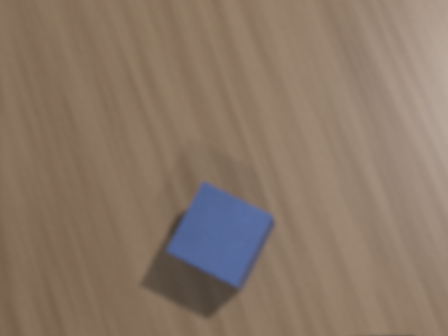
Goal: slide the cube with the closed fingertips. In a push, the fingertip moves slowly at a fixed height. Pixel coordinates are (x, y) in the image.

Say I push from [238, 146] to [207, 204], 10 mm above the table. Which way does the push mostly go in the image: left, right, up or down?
down

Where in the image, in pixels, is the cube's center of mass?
[223, 237]

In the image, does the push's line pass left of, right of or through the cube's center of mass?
Left of it

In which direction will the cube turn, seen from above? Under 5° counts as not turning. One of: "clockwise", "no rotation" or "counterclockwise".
counterclockwise
